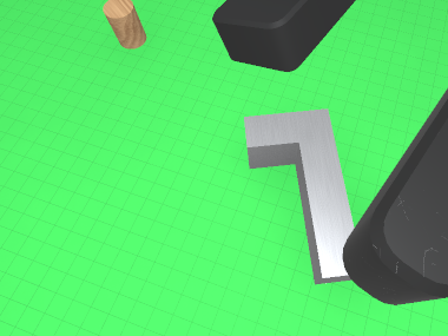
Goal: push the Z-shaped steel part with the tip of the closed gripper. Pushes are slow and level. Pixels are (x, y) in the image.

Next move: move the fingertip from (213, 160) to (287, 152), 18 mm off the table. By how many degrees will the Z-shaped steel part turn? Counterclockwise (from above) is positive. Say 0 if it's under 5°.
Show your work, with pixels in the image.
In the image, it goes mostly right.
The center of mass is at (321, 194).
The push's line passes above the center of mass.
Pushing right, above the center of mass, turns it clockwise.
Answer: -18
